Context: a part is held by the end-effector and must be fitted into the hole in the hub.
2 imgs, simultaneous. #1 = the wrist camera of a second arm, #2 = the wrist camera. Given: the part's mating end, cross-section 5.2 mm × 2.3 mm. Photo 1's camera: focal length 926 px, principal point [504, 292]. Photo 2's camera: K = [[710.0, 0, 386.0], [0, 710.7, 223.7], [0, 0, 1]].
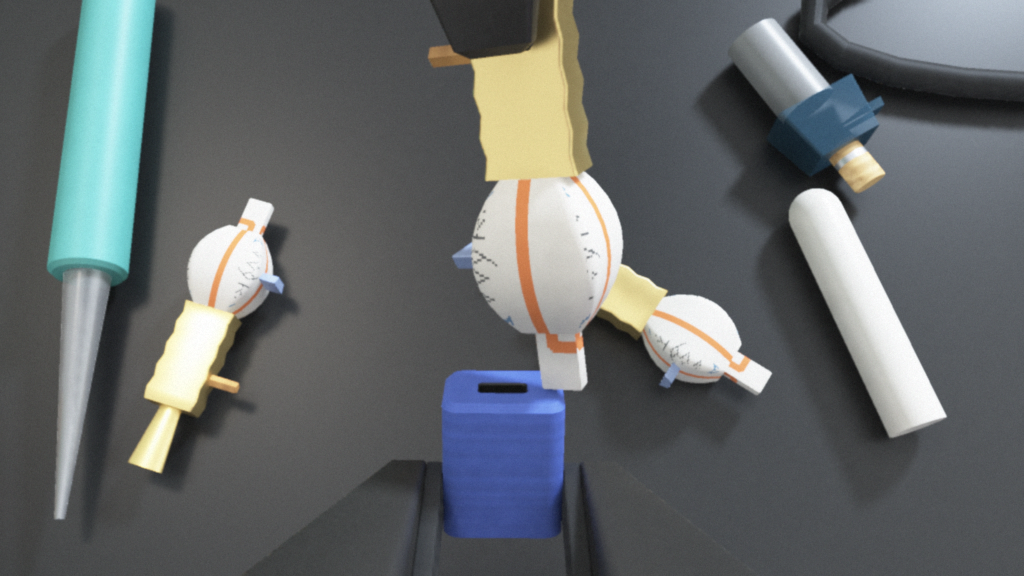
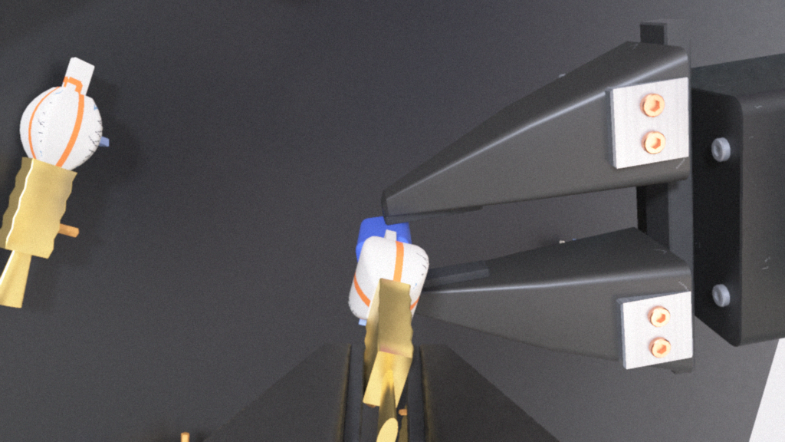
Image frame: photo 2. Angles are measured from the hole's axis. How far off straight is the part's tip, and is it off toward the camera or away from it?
8°, toward the camera
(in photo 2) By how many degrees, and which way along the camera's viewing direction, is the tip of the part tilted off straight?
8° toward the camera
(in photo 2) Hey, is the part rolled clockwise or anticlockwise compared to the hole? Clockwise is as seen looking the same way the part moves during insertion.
Clockwise
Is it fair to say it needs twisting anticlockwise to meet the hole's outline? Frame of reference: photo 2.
Yes
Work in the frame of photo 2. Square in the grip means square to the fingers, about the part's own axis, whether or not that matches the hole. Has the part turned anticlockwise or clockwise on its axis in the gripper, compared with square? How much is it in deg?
14° clockwise
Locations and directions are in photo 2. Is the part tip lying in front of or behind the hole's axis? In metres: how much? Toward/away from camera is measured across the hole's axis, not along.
0.0078 m in front
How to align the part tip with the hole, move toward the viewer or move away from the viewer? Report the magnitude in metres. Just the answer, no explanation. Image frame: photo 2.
0.0078 m away
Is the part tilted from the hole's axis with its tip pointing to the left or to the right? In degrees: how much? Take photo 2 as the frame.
2° left
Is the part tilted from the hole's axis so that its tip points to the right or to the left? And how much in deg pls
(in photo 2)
2° left
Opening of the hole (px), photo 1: [502, 387]
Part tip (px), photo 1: [564, 385]
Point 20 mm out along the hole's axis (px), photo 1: [503, 231]
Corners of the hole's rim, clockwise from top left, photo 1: [480, 383], [525, 383], [525, 392], [479, 392]
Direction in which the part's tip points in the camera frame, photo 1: [0.13, 0.94, 0.30]
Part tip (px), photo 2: [388, 240]
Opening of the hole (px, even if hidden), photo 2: [387, 272]
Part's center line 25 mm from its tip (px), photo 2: [387, 301]
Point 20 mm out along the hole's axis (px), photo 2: [385, 309]
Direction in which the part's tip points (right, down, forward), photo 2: [0.01, -0.44, 0.90]
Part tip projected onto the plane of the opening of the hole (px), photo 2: [388, 239]
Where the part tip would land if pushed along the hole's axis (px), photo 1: [564, 392]
